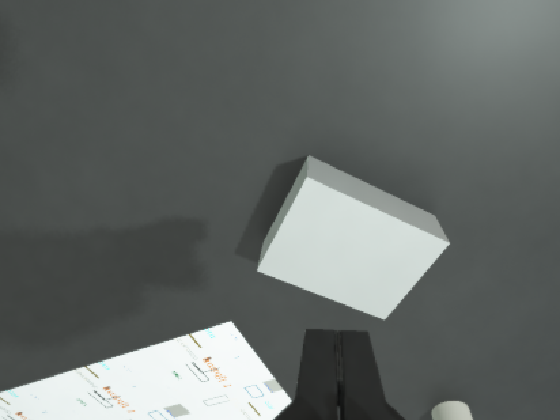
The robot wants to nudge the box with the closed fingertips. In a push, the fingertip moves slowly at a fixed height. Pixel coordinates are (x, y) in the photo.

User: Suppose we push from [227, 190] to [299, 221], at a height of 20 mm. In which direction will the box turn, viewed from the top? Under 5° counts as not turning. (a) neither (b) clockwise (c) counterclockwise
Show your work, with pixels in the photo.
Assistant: In the photo, it goes mostly right.
The center of mass is at [348, 242].
The push's line passes through the center of mass.
Pushing right, through the center of mass, slides it with almost no turn.
Answer: a
